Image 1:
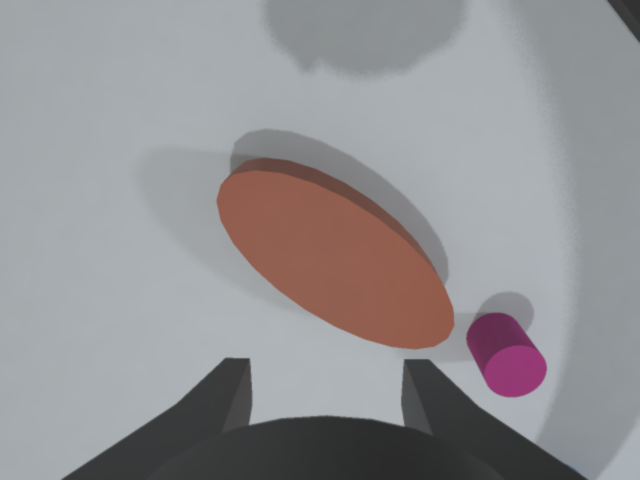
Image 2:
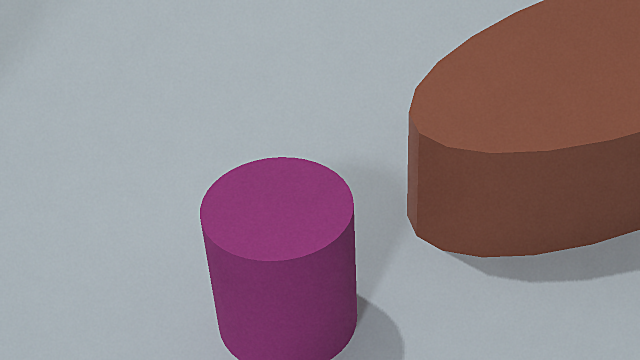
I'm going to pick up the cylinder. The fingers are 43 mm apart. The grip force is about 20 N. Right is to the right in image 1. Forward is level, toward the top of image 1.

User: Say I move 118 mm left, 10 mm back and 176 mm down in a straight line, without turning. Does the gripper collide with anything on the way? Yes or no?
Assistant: No
